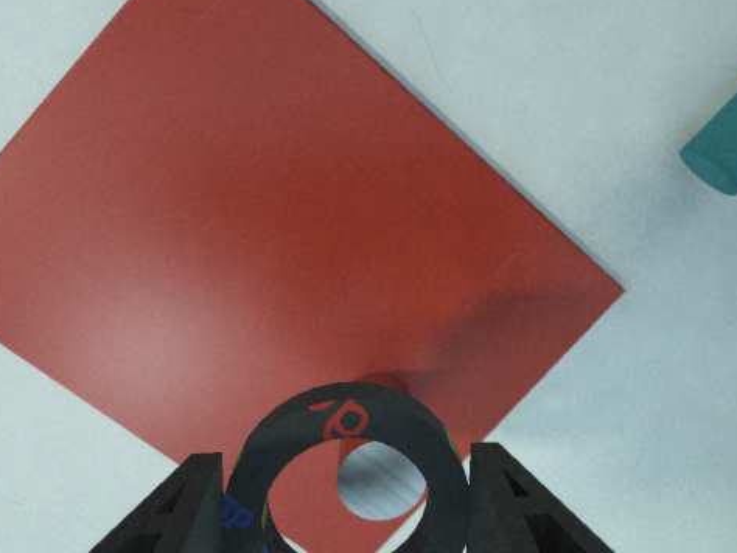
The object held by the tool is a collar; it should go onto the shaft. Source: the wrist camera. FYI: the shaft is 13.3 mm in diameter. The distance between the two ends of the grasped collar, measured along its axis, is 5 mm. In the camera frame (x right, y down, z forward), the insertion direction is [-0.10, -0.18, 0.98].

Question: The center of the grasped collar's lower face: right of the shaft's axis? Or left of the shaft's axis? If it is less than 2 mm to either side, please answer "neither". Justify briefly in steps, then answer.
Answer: Leading end at (349, 492), shaft at (382, 480)
Gap along the axis ≈ 8.2 mm
Pushed straight on, it lands at (349, 452)
Its miss has a component of 31.7 px left
Scale that way ≈ 6.88 px/mm
Offset = 31.7 / 6.88 = 4.6 mm
So: left
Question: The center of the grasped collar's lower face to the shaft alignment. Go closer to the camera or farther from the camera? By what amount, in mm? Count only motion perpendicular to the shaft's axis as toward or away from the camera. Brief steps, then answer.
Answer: Leading end at (349, 492), shaft at (382, 480)
Gap along the axis ≈ 8.2 mm
Pushed straight on, it lands at (349, 452)
Its miss has a component of 30.9 px closer to the camera
Scale that way ≈ 6.11 px/mm
Offset = 30.9 / 6.11 = 5.1 mm
So: 5.1 mm farther
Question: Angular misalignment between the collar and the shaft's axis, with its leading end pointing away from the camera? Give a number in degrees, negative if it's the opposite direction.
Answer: +5
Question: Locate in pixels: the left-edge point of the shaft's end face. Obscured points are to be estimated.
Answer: (336, 484)
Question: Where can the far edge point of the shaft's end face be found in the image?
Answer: (383, 520)
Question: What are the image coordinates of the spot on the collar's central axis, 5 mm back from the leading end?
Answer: (348, 518)
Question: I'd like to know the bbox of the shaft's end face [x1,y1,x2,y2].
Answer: [336, 440, 426, 520]
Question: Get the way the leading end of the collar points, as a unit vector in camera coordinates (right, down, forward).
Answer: [-0.10, -0.10, 0.99]
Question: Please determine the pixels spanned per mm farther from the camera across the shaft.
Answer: 6.0
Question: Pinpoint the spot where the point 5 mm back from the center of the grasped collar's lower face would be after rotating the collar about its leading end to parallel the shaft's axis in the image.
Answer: (348, 521)
